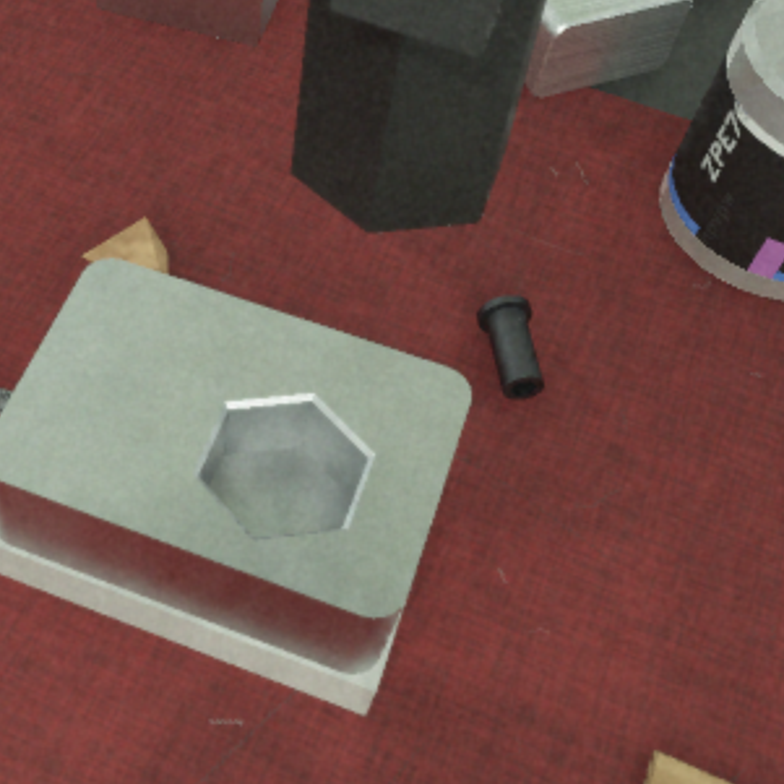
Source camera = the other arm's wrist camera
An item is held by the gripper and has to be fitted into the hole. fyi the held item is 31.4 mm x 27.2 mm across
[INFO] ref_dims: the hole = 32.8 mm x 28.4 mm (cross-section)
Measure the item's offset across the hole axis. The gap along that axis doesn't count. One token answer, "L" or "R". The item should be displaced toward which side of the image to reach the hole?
L

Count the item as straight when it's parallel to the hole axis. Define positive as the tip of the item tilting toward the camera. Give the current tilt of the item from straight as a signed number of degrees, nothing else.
5.3

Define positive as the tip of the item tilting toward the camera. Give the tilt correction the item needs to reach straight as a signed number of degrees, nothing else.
-5.3

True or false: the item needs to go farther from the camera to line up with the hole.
False

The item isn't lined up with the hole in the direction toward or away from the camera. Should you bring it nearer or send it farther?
Nearer

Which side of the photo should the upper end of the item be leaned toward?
The right.

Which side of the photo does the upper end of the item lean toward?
The left.

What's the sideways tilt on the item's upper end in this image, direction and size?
Left, 2.6°
